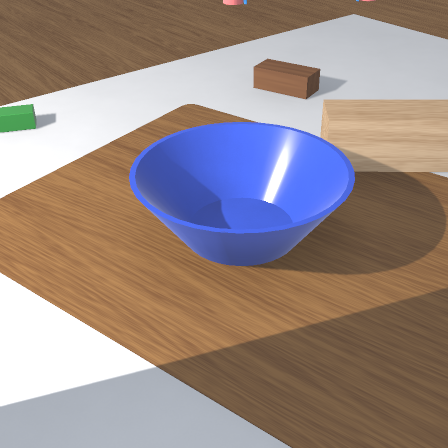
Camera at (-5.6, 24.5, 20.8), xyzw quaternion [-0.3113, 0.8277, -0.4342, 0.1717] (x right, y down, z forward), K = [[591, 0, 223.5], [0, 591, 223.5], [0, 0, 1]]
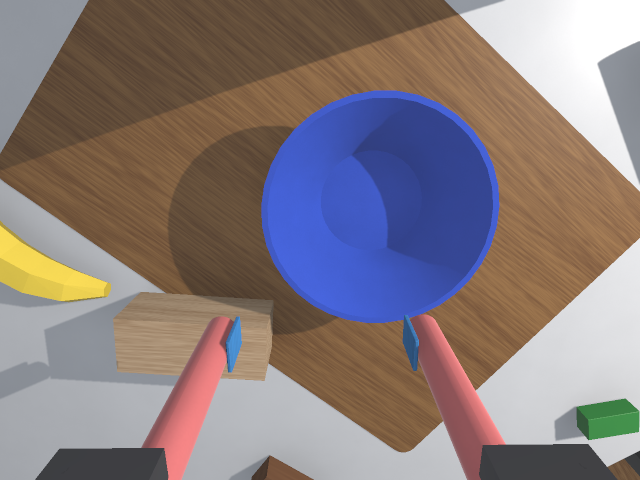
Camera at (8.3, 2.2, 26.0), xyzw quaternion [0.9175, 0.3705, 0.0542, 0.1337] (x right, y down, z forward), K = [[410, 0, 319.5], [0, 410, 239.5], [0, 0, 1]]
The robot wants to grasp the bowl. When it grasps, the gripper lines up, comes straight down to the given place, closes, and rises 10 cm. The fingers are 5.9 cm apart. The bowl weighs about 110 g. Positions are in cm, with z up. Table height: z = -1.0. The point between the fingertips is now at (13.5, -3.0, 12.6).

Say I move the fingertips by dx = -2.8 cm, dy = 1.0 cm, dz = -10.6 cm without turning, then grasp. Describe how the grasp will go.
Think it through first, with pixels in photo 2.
Open fingertips: (249, 201) and (349, 200)
Their height above the table: 3.0 cm
Way in: clear.
The fingers overlap it by 1.5 cm from their tips.
Width at the pads: 1.5 cm
Once gripped, the pads press on it about 20° from head-on.
Weight: about 110 g
Center of mass: (374, 206), 6.1 cm horizontally from the middle of where it's gripped
That's more twist than the pads can resist.
Answer: It swings in the fingers, since they grip too far from its center of mass.
